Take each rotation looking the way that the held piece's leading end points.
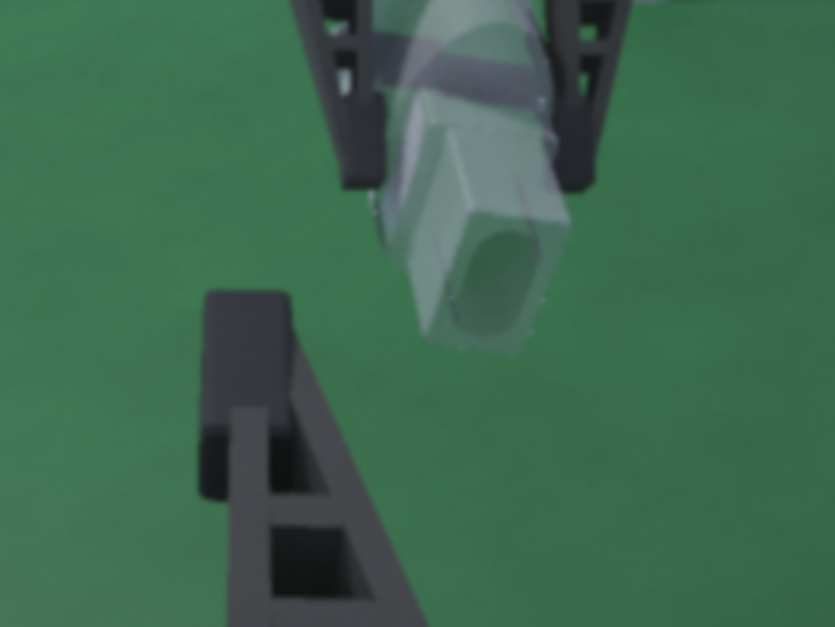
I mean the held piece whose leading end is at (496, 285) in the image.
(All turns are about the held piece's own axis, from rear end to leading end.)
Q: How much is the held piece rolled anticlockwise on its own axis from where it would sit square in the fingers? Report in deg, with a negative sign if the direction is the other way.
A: 9
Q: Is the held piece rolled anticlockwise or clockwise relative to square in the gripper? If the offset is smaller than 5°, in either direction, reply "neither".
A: Anticlockwise
